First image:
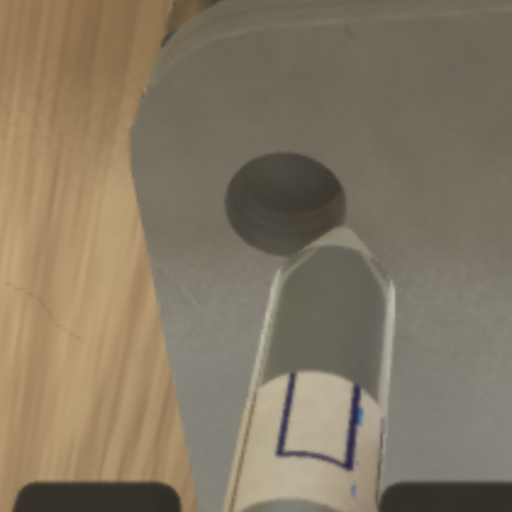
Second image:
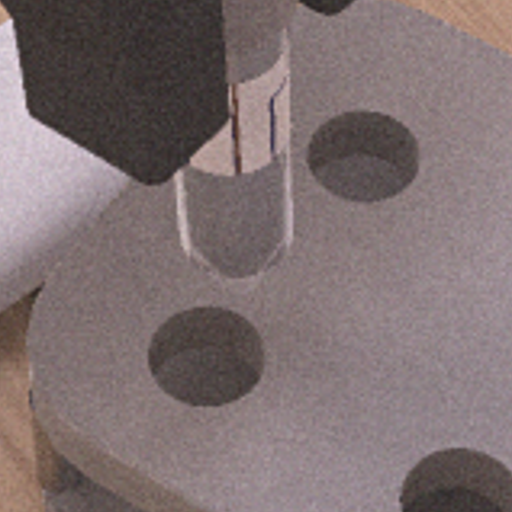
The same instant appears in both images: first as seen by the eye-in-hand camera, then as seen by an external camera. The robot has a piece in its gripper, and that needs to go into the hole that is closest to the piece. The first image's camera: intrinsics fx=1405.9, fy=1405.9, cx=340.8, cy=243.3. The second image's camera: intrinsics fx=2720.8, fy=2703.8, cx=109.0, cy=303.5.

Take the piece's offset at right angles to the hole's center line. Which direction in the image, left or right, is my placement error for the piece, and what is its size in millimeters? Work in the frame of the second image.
Right, 3 mm

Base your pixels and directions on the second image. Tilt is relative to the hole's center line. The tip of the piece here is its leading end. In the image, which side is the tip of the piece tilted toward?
Right

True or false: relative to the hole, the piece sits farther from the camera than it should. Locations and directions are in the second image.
True

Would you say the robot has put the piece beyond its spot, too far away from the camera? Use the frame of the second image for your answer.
Yes

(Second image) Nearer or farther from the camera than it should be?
farther
